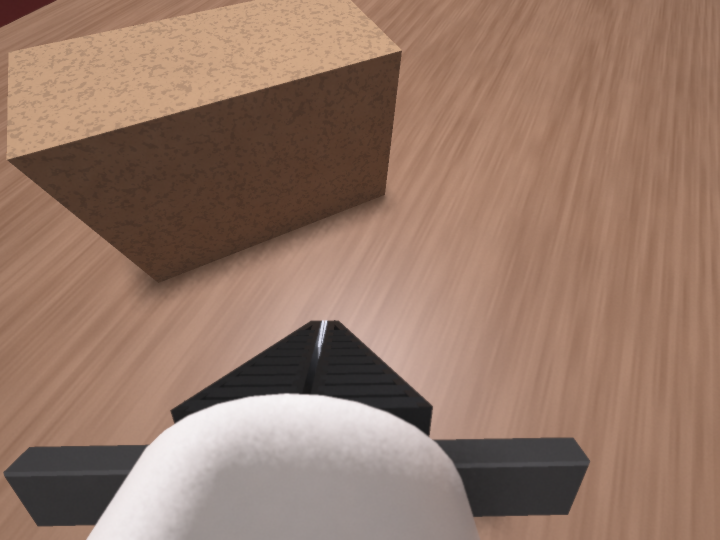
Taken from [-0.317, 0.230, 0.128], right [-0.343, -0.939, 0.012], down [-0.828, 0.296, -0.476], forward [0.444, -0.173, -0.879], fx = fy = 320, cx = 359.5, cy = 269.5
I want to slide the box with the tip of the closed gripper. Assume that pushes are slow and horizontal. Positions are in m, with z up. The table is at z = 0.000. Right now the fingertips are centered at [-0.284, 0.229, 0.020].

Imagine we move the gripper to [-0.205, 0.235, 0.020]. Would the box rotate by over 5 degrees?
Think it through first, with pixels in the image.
The push goes from [325, 337] to [260, 180].
In the image, it goes mostly up.
The center of mass is at [241, 140]. Projected to the push's height, it's at [251, 167].
The push's line passes through the center of mass.
Pushing up, through the center of mass, slides it with almost no turn.
Answer: No.
